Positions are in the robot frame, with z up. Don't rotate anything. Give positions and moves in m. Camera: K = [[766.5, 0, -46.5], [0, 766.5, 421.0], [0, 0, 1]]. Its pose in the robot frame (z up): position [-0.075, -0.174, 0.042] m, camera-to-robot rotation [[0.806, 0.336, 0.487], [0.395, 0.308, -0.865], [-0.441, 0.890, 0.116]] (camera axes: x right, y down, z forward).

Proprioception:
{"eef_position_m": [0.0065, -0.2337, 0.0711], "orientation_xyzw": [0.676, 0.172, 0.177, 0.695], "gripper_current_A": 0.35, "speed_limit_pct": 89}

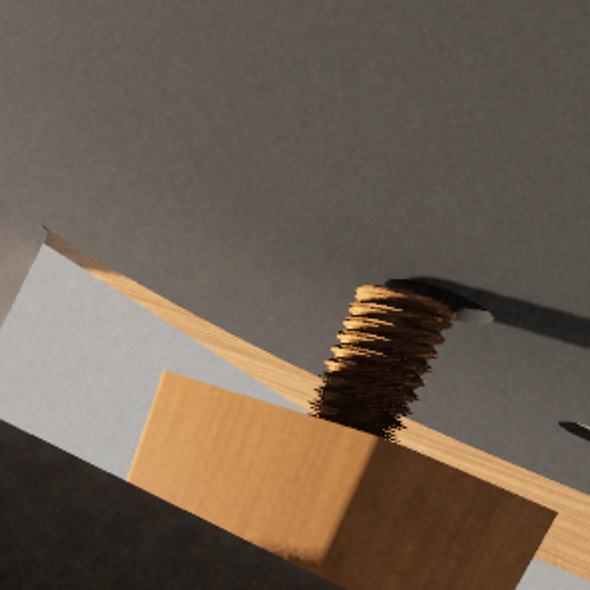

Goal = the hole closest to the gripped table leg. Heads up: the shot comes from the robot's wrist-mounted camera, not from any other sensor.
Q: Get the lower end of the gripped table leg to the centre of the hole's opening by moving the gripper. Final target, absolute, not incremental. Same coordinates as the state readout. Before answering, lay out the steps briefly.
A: Now at [0.0065, -0.2337, 0.0711]
Move by [0.0039, 0.0005, -0.0017]
x: 0.0065 + 0.0039 = 0.0104
y: -0.2337 + 0.0005 = -0.2332
z: 0.0711 - 0.0017 = 0.0694
So: [0.0104, -0.2332, 0.0694]
